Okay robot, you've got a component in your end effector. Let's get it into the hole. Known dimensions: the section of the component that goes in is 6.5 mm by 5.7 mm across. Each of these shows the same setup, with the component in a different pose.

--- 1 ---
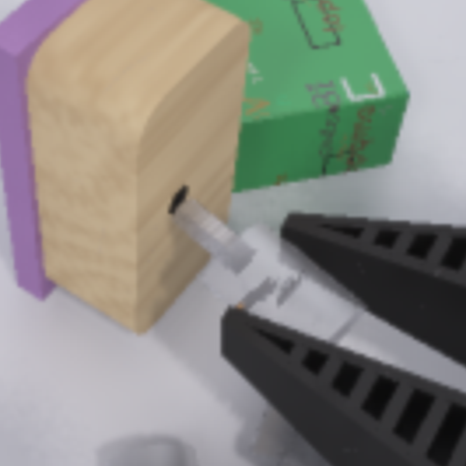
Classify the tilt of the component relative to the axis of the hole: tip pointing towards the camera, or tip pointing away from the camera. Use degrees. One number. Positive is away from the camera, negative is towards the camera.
+1

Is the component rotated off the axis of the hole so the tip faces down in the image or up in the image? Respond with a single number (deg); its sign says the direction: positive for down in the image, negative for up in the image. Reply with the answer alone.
-9

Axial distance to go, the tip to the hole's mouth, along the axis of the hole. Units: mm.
2.0 mm

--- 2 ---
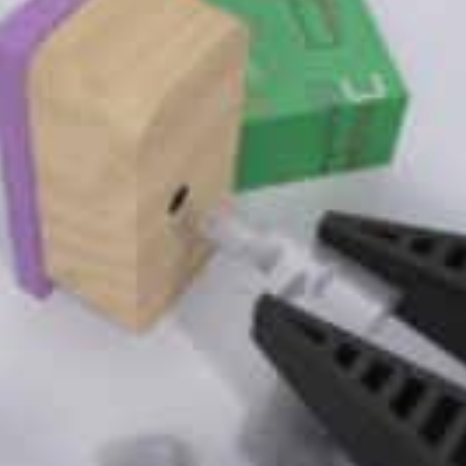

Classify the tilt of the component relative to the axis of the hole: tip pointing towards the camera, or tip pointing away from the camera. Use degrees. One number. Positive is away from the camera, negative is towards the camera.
+1

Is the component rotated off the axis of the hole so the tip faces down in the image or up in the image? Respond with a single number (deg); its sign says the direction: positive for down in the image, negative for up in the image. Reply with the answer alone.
-2

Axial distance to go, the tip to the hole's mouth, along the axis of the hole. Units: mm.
6.7 mm

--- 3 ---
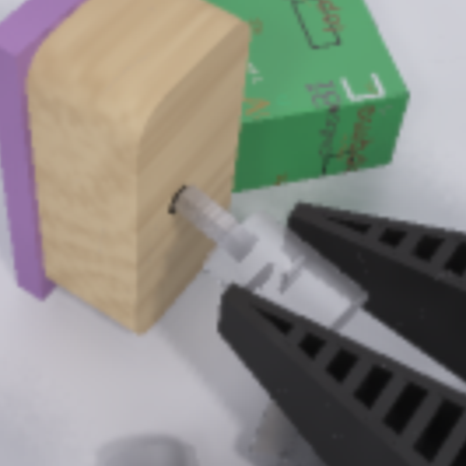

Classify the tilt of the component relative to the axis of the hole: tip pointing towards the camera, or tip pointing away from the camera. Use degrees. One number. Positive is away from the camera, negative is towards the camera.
+2

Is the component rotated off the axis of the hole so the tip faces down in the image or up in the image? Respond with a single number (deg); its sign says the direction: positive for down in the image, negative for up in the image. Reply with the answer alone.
-9

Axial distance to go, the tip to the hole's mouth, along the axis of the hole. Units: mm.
1.4 mm

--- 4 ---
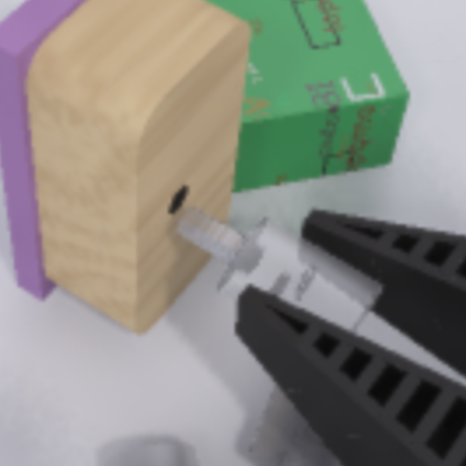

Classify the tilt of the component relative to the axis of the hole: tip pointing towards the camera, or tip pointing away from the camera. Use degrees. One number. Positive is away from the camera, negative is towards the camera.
-3

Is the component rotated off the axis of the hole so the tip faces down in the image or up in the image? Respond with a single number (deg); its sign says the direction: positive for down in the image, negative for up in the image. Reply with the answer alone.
0

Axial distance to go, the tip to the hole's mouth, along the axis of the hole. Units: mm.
3.3 mm

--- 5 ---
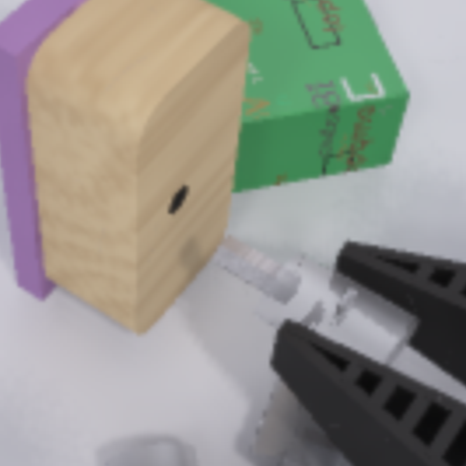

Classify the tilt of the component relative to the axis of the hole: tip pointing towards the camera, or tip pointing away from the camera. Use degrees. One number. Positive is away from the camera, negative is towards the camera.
+2

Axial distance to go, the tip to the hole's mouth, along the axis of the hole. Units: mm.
11.6 mm

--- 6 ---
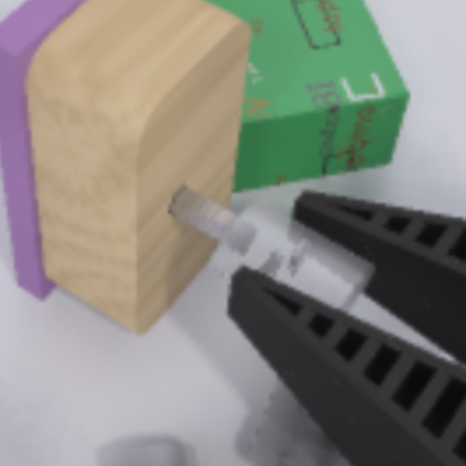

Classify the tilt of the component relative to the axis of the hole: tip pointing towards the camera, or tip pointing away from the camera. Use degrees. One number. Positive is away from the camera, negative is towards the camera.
0

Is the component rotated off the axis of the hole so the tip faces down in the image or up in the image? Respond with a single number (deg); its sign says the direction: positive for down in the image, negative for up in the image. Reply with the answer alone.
0

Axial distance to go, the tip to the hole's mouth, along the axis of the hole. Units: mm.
0.1 mm

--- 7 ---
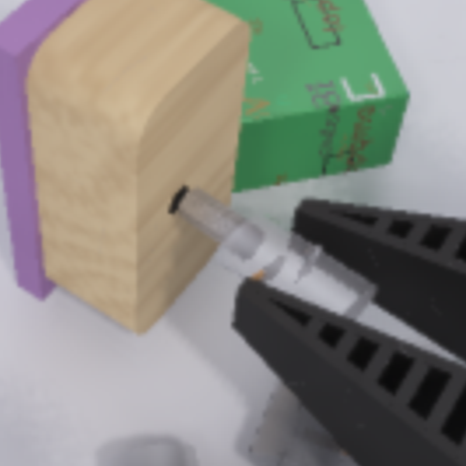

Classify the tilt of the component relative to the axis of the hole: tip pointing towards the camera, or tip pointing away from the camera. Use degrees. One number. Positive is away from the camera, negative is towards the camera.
+2

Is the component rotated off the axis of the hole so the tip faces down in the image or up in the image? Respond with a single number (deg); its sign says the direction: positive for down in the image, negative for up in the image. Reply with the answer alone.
-3

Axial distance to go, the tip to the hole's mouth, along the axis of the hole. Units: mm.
2.1 mm

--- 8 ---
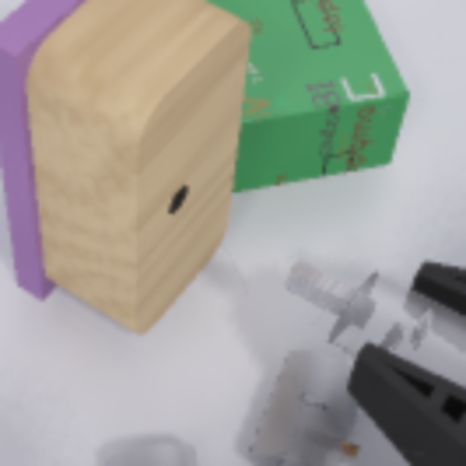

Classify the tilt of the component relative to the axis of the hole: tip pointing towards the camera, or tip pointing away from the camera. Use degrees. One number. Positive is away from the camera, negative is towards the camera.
+5

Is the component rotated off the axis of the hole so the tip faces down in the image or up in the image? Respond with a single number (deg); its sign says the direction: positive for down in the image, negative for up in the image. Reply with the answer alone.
+3

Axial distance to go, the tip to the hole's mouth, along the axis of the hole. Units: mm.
26.0 mm
